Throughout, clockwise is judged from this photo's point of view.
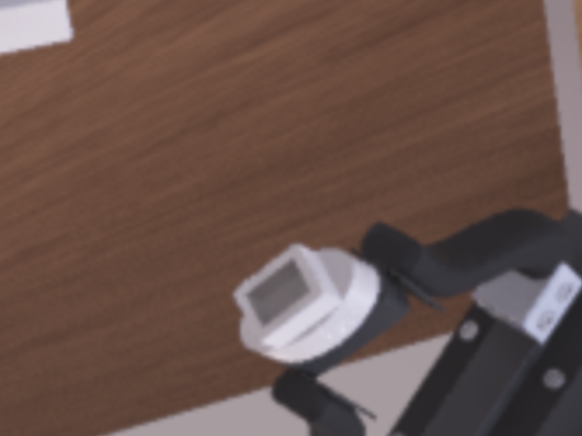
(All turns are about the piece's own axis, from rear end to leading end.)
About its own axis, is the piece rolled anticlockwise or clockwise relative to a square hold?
clockwise
